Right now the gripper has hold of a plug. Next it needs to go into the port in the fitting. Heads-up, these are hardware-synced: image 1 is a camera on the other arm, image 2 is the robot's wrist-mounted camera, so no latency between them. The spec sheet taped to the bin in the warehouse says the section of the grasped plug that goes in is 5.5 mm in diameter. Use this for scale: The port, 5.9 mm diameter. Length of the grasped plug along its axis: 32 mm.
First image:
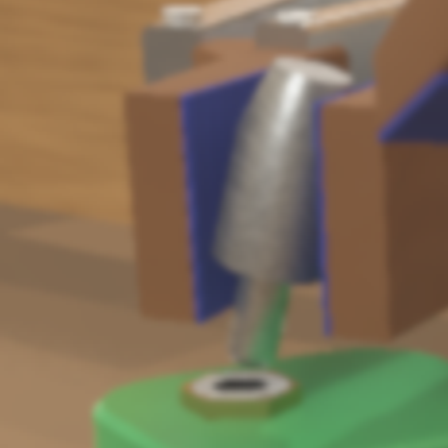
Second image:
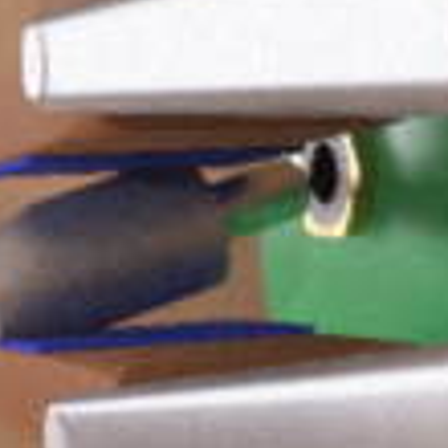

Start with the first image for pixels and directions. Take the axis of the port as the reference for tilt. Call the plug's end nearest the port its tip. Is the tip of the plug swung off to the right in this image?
No.
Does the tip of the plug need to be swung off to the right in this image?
Yes.
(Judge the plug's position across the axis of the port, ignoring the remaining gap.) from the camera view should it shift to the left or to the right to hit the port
to the left
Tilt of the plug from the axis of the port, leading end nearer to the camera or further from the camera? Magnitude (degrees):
7° further
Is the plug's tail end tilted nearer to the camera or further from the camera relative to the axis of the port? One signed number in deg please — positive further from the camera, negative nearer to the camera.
-7
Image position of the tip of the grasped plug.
[249, 360]
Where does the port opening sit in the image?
[240, 385]
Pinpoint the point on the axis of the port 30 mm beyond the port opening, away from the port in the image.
[229, 100]
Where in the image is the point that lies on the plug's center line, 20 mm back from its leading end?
[288, 180]
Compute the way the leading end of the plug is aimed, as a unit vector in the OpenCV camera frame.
[-0.26, 0.90, 0.35]
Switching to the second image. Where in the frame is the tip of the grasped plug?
[300, 184]
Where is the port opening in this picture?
[324, 173]
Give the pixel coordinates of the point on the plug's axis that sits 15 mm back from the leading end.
[155, 235]
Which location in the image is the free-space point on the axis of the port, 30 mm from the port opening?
[8, 186]
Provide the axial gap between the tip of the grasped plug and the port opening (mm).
2.7
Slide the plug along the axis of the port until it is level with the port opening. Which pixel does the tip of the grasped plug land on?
[327, 183]
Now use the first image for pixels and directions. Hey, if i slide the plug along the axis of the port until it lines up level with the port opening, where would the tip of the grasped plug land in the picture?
[250, 385]
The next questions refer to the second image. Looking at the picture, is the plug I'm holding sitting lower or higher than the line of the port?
lower
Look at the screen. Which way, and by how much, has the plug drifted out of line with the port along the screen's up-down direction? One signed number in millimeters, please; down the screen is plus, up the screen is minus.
+0.9 mm
